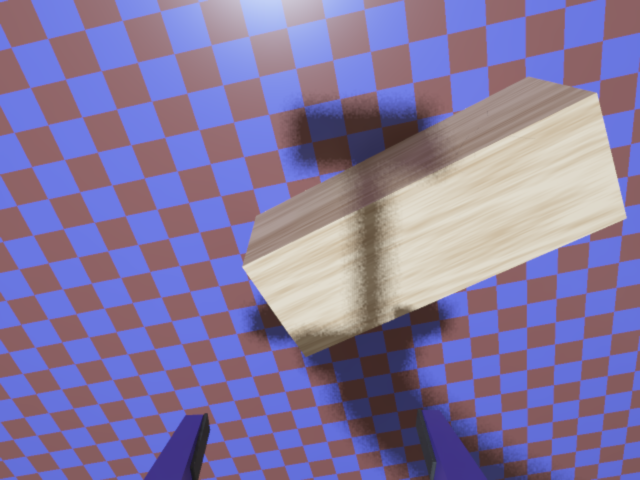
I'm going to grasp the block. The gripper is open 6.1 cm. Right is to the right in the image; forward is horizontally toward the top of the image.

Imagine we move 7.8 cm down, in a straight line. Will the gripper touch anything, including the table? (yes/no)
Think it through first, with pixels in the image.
Path of the gripper's tip: [313, 419] to [311, 281]
Height above the table: 16.0 cm to 8.2 cm
Nothing is in the way.
Answer: no

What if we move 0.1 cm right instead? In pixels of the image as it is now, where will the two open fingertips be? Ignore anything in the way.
[211, 421] and [418, 417]

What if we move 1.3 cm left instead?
[165, 422] and [373, 417]
